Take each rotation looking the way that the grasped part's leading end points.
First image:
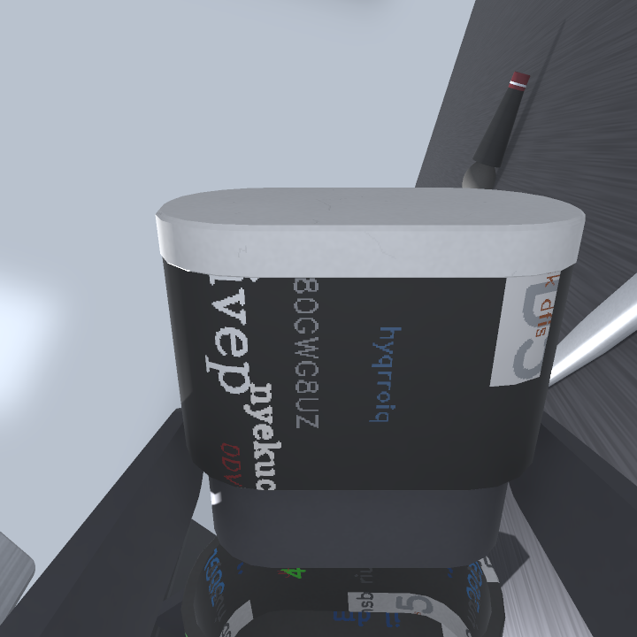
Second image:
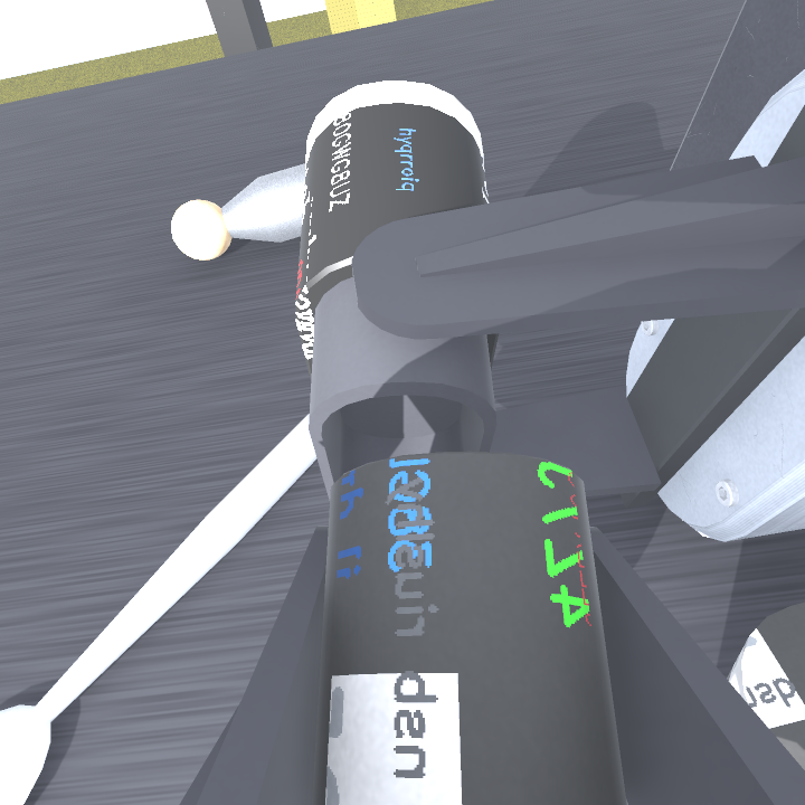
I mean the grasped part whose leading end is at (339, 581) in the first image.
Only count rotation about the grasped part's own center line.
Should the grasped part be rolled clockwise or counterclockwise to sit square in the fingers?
Clockwise
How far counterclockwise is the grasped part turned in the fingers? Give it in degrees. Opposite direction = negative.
+4
